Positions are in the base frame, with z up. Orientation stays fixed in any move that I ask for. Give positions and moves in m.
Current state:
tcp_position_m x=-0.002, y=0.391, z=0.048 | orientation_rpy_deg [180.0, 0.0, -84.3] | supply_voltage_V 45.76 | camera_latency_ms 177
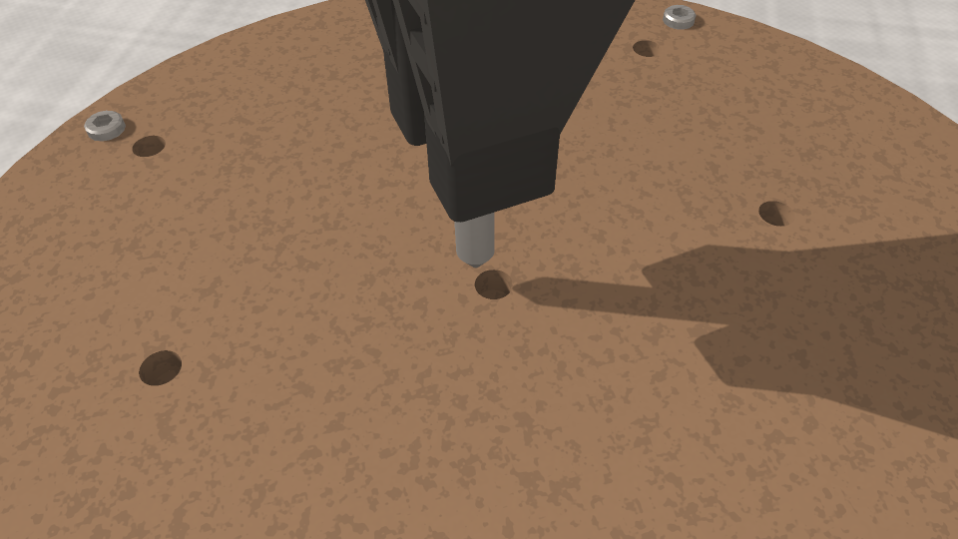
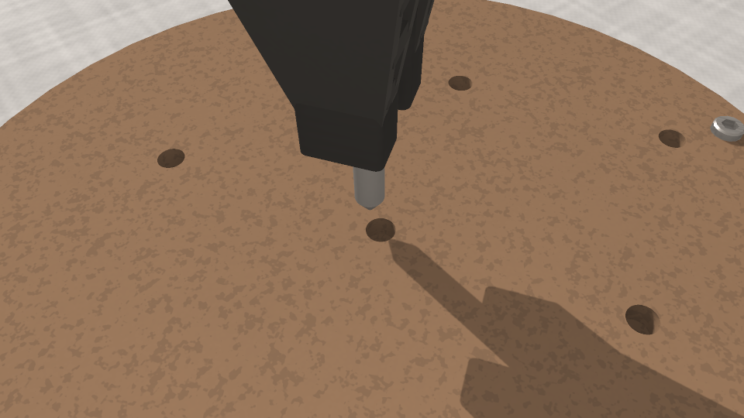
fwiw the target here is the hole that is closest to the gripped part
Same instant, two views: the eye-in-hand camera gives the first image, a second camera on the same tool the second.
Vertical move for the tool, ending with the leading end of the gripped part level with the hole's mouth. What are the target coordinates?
x=-0.002, y=0.391, z=0.044
